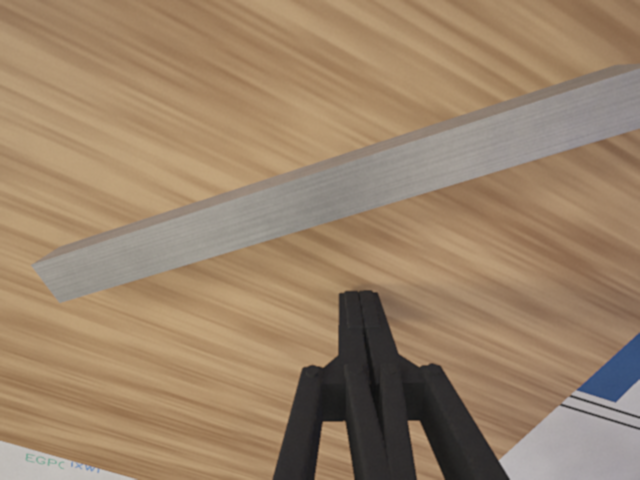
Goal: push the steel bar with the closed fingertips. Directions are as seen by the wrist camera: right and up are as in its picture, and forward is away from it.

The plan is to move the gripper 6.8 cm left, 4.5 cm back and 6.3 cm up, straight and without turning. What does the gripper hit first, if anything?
The steel bar

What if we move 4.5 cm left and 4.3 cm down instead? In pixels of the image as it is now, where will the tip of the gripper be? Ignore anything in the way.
(265, 395)
